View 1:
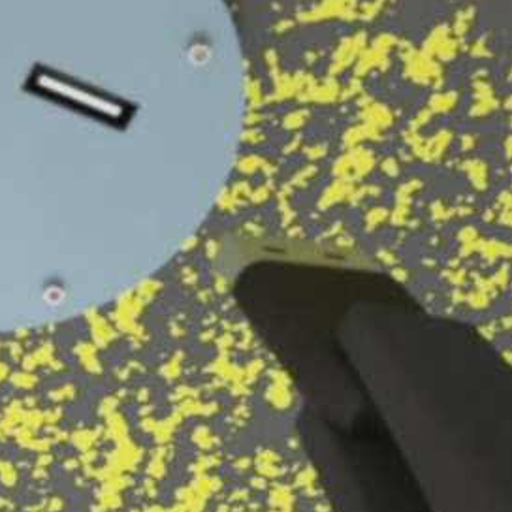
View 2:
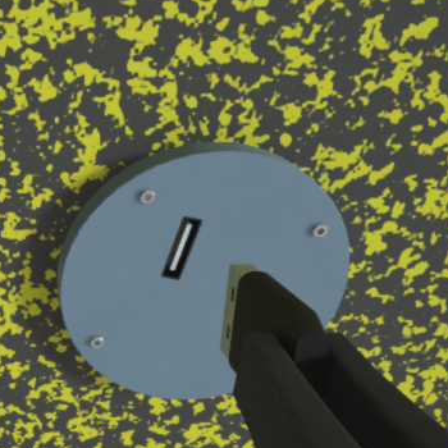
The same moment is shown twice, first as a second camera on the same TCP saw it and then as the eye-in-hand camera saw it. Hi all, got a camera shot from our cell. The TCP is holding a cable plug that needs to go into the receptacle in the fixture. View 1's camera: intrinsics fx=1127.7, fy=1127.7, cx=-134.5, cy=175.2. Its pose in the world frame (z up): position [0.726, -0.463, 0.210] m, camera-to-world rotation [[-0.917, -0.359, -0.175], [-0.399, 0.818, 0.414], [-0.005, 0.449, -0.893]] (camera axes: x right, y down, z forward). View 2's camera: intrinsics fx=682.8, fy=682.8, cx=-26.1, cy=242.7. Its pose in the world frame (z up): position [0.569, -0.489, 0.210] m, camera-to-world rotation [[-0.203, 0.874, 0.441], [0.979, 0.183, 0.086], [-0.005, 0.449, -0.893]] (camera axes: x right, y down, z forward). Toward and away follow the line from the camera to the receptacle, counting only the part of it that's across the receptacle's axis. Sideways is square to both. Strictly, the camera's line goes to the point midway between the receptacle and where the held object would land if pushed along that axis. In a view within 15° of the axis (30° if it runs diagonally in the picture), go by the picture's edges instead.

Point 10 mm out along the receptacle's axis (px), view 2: [189, 263]
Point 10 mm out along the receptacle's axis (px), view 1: [89, 118]
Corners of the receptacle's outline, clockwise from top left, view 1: [36, 63], [137, 106], [123, 130], [23, 88]
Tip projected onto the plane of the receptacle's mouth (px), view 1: [176, 83]
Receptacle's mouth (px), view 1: [80, 97]
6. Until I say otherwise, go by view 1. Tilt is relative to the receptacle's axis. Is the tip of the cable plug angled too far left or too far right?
Too far left
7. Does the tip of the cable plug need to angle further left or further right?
Further right
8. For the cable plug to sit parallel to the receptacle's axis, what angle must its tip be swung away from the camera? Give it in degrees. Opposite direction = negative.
7
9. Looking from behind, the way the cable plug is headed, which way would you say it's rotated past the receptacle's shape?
Counterclockwise.
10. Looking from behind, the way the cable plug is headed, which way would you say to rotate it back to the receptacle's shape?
Clockwise.
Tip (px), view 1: [284, 253]
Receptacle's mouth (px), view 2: [181, 248]
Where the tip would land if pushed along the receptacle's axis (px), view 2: [168, 201]
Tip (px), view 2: [235, 306]
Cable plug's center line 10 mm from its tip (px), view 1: [319, 294]
